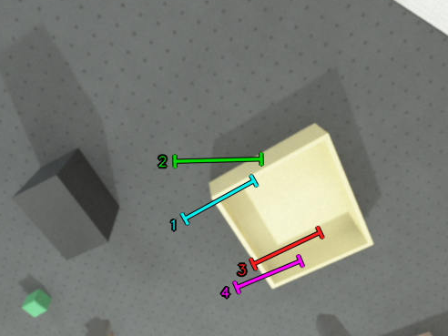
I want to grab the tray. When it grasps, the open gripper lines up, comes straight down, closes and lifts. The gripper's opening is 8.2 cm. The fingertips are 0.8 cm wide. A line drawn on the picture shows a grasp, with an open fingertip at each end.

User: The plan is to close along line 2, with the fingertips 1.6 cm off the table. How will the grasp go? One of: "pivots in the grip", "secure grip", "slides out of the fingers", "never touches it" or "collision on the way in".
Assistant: collision on the way in
